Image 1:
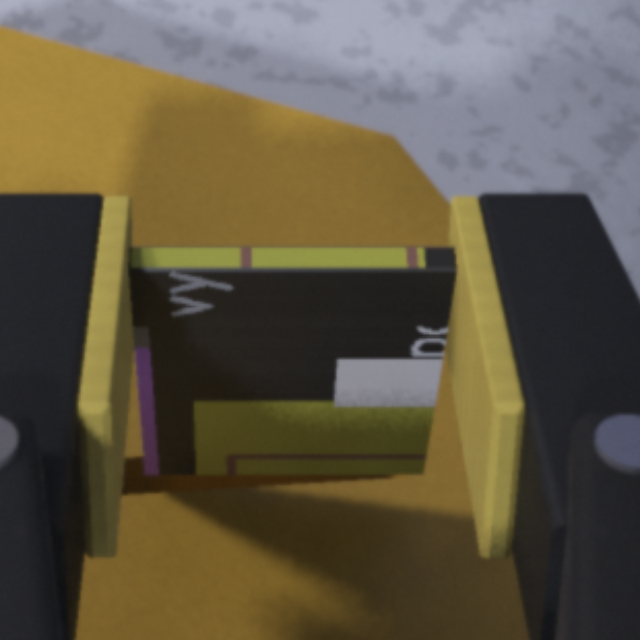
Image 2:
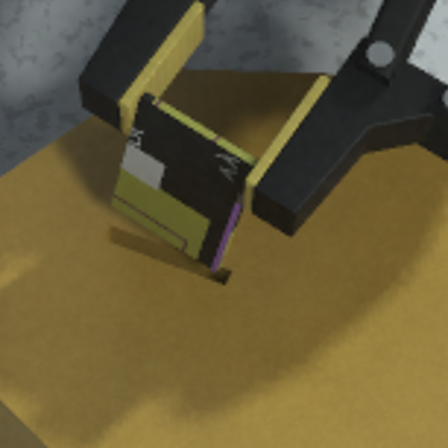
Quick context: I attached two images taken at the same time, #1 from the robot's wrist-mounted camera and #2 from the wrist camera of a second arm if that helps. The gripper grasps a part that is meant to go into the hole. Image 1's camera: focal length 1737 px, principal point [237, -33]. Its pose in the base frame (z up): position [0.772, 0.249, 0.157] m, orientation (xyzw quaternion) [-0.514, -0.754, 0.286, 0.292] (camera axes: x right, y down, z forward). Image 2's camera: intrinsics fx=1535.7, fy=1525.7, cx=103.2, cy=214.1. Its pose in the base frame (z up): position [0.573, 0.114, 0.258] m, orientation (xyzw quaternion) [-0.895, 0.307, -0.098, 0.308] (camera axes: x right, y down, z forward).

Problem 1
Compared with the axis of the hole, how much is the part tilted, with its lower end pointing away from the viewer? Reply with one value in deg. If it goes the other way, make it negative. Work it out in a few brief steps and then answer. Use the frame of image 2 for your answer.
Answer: Lower end at [165, 235]
30 mm back along its center line: [197, 136]
If it were straight, that would be at [169, 132]
The difference has a component of 1.1 px toward the viewer
At about 4.35 px/mm, that's 1.1 / 4.35 = 0.3 mm
Its top leans asin(0.3 / 30) = 1° that way, so its lower end points away from the viewer
So: 1
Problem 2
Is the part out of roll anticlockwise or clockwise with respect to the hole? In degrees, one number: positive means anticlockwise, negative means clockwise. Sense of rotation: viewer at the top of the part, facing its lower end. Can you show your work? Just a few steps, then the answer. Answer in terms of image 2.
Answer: Across its lower end, its midline runs from [114, 202] to [218, 269]
Matched to the hole, that would run from [109, 208] to [223, 263]
So it's rolled about 9° clockwise
So: -9
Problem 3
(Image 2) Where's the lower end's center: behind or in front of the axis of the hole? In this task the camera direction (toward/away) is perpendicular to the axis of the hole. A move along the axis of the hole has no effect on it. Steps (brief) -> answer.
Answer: Image 2: lower end at [165, 235], hole at [166, 254]
Image 1: lower end at [283, 464], hole at [263, 467]
Let g be the gap along the axis, d the offset away from image 2's camera, and s the offset to the right in image 2
s ≈ -0.2 mm
In image 2 it looks 3.6 mm out along the axis: 0.59 g + 0.81 d = 3.6
In image 1 it looks 0.8 mm out along the axis: 0.54 g - 0.58 d - 0.61 s = 0.8
Solving: g = 3.4 mm, d = 2.0 mm
So: Behind
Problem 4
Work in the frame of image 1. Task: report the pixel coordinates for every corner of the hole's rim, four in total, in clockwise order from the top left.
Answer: [117, 457], [396, 441], [405, 477], [122, 495]
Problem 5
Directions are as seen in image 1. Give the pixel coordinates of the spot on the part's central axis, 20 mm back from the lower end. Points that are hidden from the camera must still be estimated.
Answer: [288, 343]
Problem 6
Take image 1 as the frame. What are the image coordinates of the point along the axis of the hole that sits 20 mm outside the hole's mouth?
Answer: [301, 334]
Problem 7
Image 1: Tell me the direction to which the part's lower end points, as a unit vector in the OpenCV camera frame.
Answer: [0.00, 0.68, 0.73]
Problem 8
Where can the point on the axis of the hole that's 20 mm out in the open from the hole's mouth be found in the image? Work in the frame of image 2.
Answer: [168, 189]
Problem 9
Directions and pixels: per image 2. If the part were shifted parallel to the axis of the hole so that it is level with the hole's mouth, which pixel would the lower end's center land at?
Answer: [165, 246]
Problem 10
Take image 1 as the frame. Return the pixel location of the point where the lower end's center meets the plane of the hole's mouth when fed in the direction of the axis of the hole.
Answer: [277, 485]
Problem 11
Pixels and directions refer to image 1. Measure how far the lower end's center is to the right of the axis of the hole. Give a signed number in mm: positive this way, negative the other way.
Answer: 1.7
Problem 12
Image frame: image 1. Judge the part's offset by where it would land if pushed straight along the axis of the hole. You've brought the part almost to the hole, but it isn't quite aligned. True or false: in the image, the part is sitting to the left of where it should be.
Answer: False
